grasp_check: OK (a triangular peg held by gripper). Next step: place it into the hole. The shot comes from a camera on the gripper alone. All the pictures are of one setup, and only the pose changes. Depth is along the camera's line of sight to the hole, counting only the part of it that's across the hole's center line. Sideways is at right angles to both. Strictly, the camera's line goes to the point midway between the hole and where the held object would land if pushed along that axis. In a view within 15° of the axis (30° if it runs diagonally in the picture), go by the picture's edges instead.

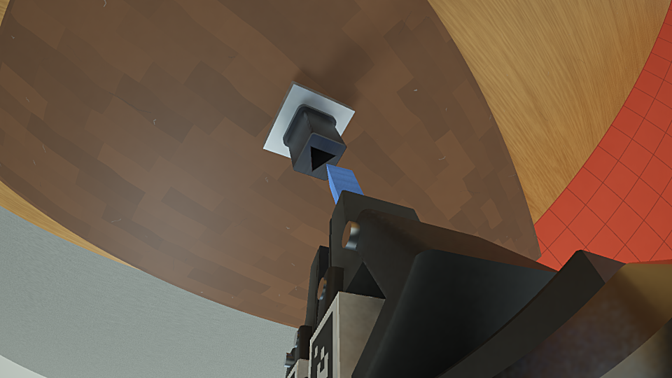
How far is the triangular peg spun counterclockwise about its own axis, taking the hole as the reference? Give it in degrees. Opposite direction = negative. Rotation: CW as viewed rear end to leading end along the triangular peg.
6

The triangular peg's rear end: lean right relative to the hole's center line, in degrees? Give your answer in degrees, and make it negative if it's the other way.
-1

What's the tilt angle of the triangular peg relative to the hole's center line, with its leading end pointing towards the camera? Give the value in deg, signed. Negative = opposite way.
1

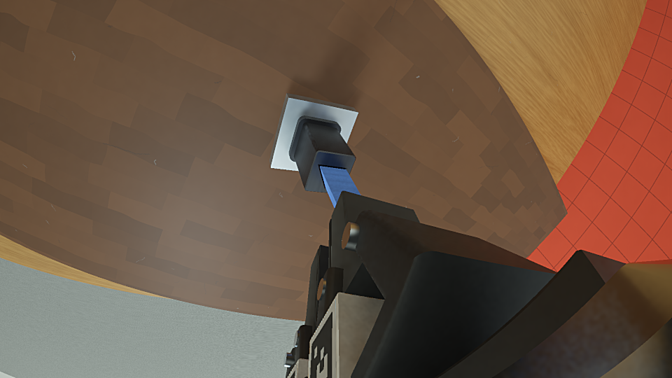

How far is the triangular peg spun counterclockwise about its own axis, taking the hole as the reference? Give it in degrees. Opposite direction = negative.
0

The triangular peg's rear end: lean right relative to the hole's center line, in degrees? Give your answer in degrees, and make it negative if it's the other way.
0

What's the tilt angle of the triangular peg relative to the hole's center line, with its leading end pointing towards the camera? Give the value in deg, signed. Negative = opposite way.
0

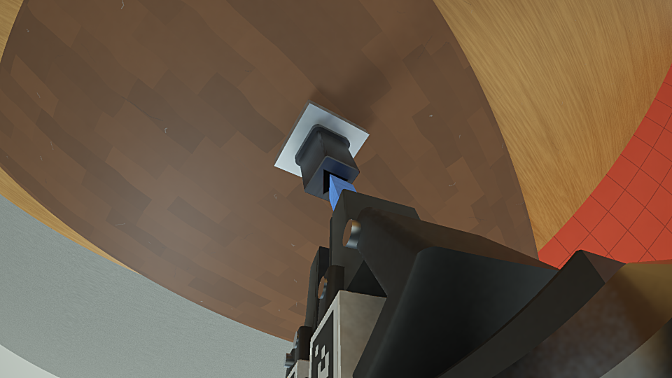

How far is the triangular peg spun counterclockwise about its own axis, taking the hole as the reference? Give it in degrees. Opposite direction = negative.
-1

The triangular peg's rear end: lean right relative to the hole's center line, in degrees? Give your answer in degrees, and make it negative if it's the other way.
1

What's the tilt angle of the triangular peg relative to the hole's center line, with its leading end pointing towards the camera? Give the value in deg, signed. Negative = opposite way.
-3
